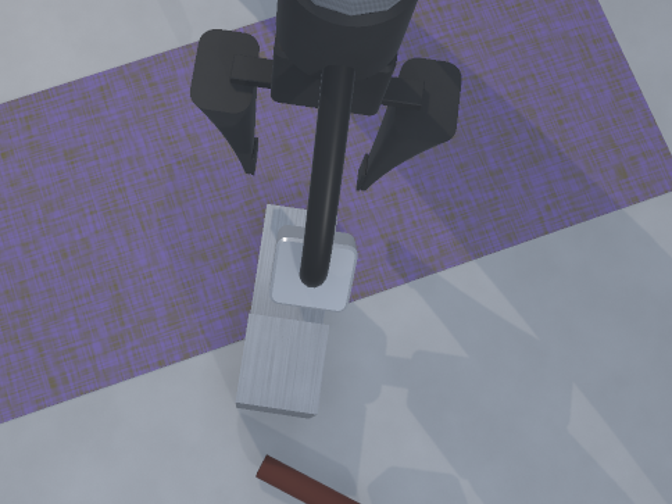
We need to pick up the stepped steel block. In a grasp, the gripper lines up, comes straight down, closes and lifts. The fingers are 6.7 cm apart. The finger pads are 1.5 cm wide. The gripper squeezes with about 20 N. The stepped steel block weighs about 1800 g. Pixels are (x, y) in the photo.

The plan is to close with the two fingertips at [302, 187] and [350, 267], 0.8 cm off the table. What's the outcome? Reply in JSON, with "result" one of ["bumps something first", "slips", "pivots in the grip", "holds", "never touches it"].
{"result": "slips"}
